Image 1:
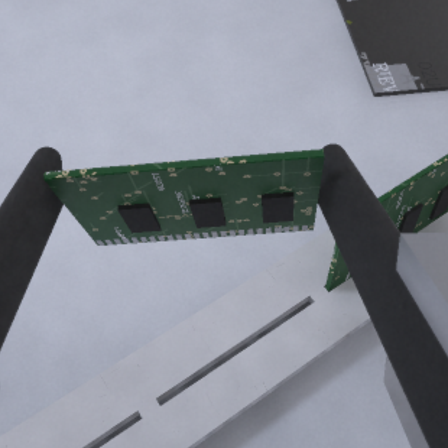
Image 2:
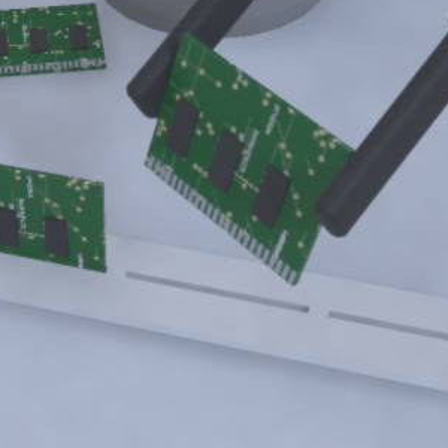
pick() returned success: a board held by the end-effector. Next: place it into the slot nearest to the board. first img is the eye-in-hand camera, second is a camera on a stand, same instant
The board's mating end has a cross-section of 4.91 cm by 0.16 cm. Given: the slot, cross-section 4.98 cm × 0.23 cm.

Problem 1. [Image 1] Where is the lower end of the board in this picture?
[204, 235]
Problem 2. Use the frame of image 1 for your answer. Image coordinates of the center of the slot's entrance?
[239, 347]
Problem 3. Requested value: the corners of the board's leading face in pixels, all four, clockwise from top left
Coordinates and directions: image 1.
[100, 239], [310, 223], [311, 230], [100, 246]
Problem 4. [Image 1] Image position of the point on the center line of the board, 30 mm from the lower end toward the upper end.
[187, 182]
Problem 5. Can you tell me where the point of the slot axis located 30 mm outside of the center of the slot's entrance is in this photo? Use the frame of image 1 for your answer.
[240, 292]
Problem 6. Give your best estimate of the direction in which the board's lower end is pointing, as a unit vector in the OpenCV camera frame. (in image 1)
[0.11, 0.45, 0.89]
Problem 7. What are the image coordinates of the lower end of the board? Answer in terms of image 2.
[216, 222]
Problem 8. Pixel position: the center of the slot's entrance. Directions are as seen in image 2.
[215, 291]
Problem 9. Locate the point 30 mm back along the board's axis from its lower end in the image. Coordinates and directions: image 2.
[254, 118]
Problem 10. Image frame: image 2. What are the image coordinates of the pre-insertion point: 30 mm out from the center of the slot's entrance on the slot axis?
[220, 211]
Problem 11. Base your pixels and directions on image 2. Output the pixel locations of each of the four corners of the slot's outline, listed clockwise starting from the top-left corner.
[125, 270], [309, 306], [308, 313], [123, 276]
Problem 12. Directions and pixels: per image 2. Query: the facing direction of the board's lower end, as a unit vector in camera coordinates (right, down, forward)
[-0.22, 0.80, 0.56]
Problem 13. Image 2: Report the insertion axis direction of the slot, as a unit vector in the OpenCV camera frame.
[0.02, 0.76, 0.65]
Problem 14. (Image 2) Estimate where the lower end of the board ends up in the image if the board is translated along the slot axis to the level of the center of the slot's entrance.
[209, 328]
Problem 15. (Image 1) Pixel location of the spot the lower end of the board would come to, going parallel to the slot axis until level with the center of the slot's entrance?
[208, 313]
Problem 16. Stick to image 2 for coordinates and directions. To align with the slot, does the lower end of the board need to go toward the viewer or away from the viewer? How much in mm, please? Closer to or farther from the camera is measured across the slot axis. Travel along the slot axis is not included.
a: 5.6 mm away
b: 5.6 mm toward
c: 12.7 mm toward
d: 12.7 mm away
d
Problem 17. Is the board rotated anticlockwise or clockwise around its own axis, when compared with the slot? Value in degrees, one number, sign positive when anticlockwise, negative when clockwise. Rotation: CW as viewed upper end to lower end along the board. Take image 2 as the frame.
-32
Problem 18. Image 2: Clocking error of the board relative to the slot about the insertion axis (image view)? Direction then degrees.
CW 32 deg
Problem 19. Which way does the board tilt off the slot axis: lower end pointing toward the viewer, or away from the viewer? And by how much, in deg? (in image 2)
Toward, 8°
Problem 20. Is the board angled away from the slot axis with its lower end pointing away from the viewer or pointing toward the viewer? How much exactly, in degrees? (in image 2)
Toward, 8°
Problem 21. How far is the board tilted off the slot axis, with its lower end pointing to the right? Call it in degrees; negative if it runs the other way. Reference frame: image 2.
-13
